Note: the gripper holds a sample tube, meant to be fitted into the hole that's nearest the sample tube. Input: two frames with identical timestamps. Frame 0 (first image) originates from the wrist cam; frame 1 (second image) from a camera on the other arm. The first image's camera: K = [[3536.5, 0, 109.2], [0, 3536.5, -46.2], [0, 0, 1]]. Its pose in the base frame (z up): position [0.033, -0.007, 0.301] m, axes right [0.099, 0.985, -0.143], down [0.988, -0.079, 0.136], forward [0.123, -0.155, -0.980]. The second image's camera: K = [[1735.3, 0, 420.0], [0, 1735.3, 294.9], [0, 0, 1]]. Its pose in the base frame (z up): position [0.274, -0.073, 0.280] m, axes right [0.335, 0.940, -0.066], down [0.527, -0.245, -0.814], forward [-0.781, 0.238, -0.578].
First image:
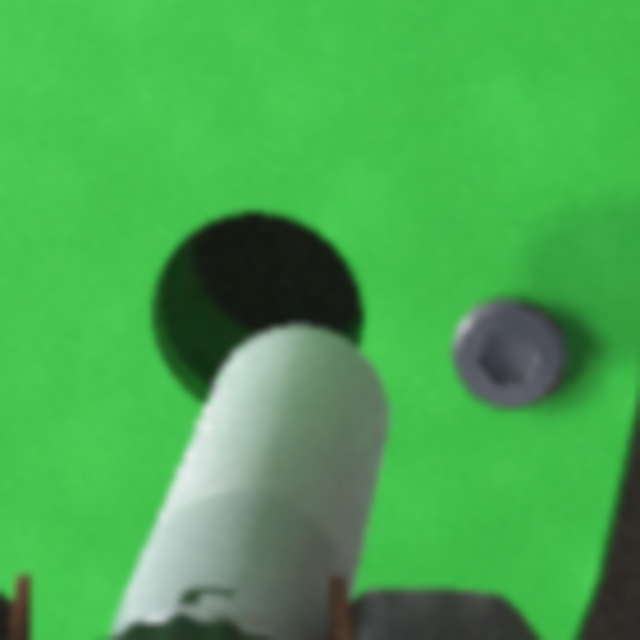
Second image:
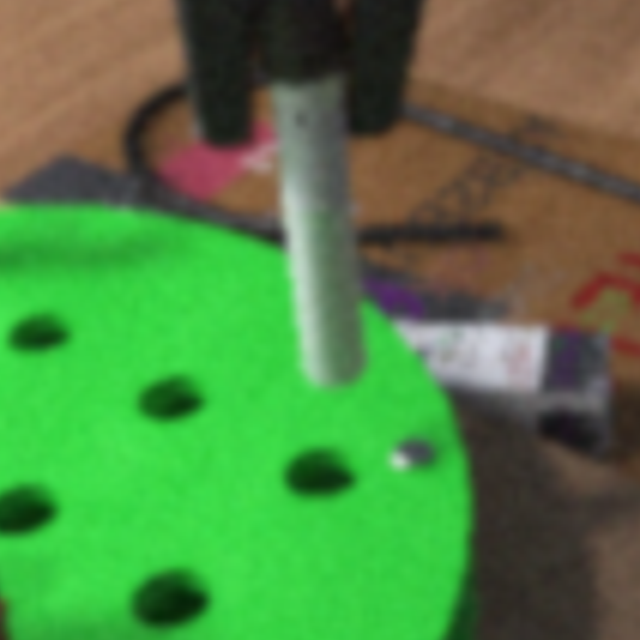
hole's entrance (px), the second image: (321, 472)
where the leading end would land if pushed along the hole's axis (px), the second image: (349, 467)
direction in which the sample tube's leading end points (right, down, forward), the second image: [0.06, 0.81, 0.58]
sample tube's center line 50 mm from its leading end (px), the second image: (303, 63)
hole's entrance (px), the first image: (257, 316)
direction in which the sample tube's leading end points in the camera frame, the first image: [0.14, -0.14, 0.98]
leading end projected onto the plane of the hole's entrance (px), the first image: (332, 322)
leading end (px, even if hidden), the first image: (302, 409)
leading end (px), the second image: (337, 371)
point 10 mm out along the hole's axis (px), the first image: (238, 360)
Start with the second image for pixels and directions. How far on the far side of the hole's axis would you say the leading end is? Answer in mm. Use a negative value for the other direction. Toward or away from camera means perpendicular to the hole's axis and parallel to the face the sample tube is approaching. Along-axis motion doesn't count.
0
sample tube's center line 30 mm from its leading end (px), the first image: (243, 594)
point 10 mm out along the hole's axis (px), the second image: (314, 421)
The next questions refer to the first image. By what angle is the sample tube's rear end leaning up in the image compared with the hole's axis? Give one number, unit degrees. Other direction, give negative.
0
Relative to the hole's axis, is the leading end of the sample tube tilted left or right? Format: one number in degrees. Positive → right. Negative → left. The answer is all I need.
0
